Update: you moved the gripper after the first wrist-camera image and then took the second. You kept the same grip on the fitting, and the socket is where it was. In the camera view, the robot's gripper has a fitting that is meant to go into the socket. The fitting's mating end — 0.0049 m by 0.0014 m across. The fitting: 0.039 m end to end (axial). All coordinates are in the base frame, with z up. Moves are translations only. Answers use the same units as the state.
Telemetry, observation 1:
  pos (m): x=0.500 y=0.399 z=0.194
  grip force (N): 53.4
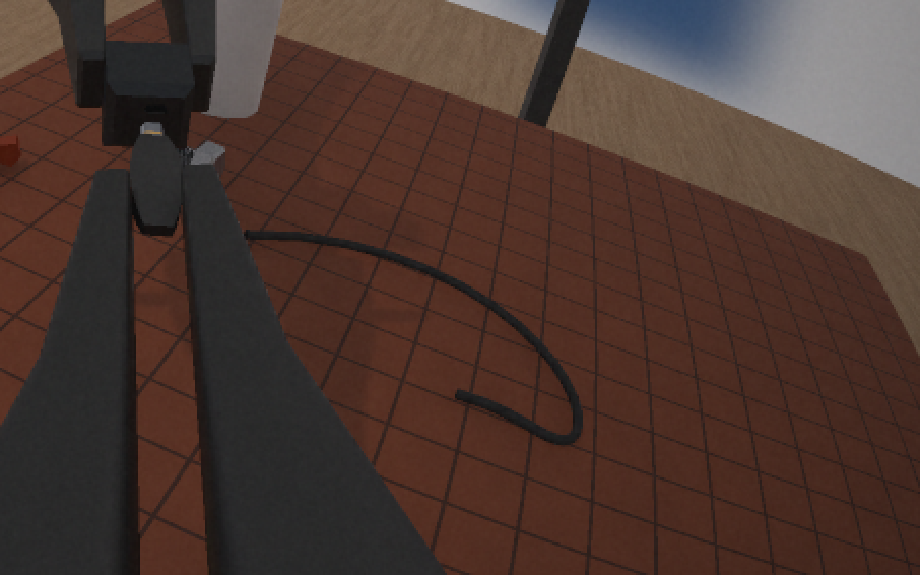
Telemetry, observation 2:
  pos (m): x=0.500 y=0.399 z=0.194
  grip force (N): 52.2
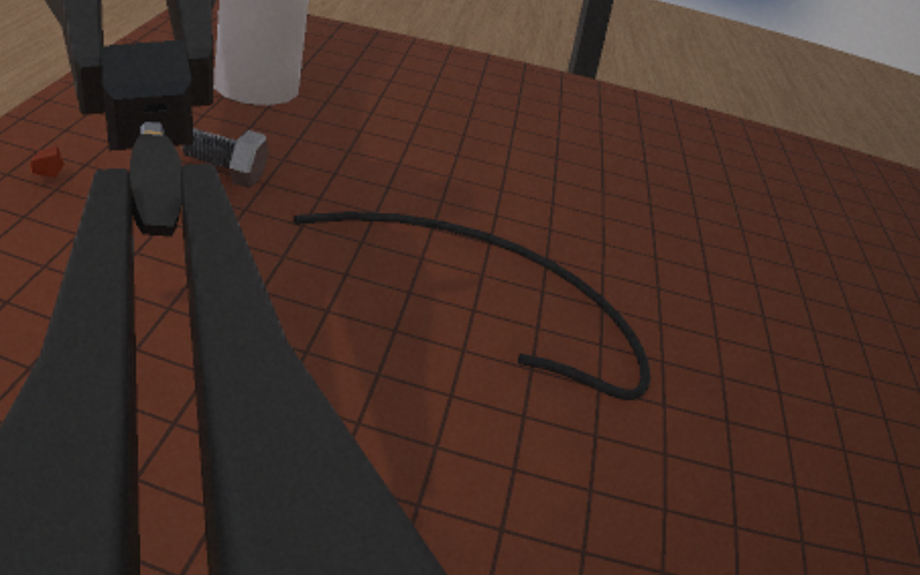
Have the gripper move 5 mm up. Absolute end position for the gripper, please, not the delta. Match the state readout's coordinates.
x=0.500 y=0.399 z=0.199
